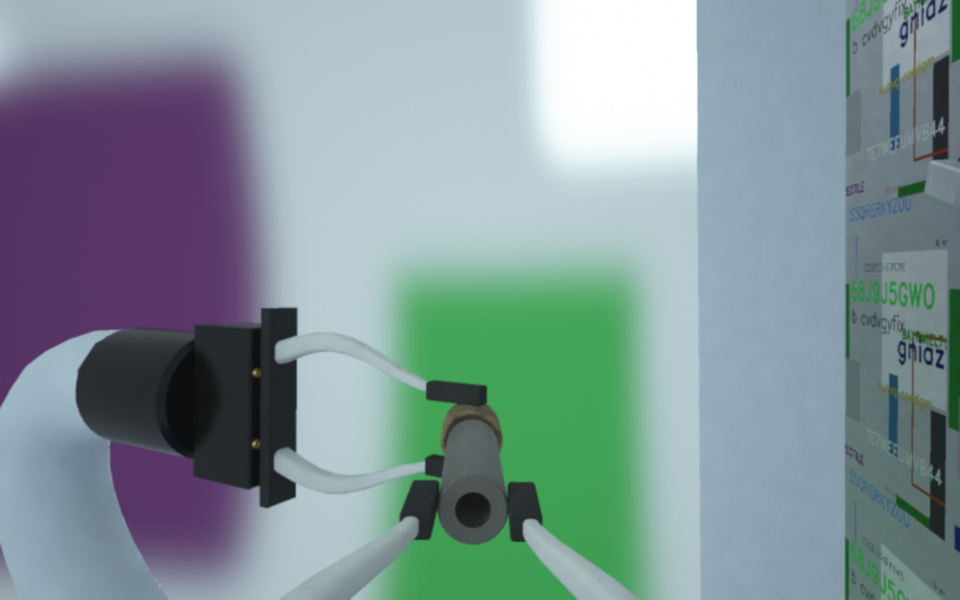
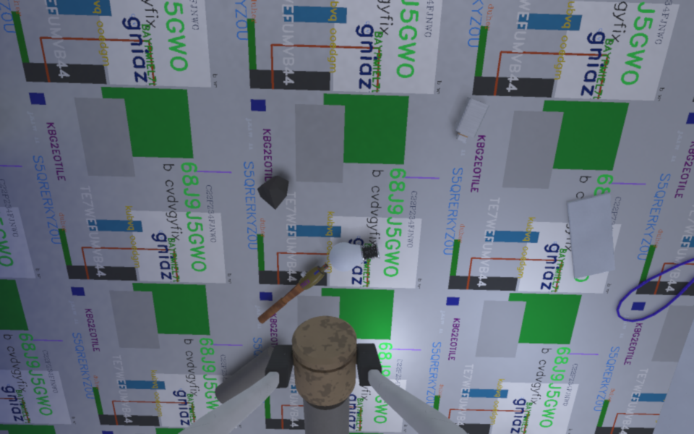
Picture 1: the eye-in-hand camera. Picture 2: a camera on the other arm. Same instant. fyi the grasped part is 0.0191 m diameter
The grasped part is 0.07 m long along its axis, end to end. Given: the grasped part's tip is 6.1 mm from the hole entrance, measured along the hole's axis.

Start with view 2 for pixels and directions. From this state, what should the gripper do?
It's lined up and straight, so guide it straight in.
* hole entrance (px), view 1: (471, 440)
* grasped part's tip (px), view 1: (472, 444)
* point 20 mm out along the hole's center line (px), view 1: (471, 454)
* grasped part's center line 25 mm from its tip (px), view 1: (472, 463)
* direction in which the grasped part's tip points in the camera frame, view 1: [-0.02, -0.02, 1.00]
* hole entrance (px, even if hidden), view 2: (325, 379)
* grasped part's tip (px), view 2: (326, 389)
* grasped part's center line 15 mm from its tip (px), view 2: (326, 412)
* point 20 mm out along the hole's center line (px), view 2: (326, 411)
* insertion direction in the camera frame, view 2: [0.01, -0.85, -0.53]
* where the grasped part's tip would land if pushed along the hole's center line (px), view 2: (325, 379)
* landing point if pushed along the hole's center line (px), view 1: (472, 440)
